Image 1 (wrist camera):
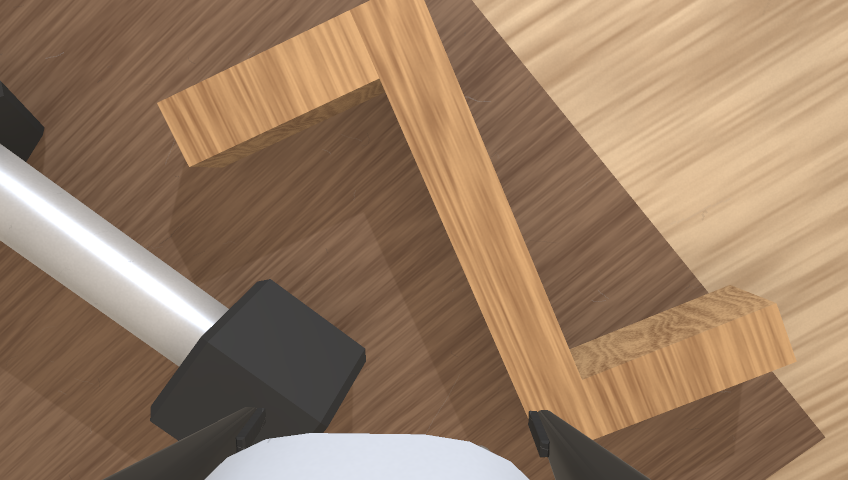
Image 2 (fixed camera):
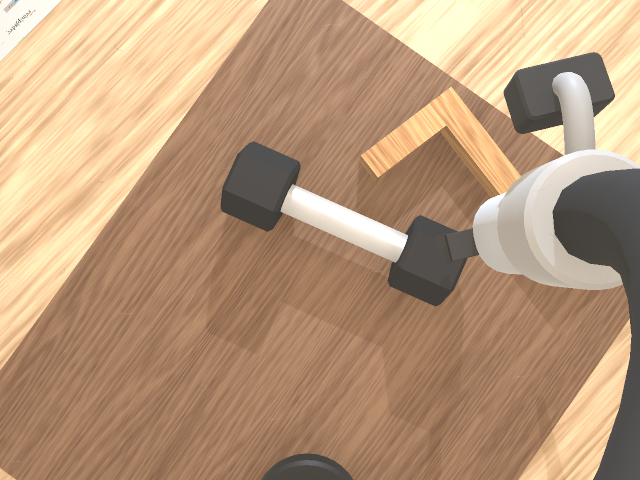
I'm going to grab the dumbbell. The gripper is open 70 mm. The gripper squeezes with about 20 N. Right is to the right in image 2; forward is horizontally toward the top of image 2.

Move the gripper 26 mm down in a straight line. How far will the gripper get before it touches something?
About 12 mm
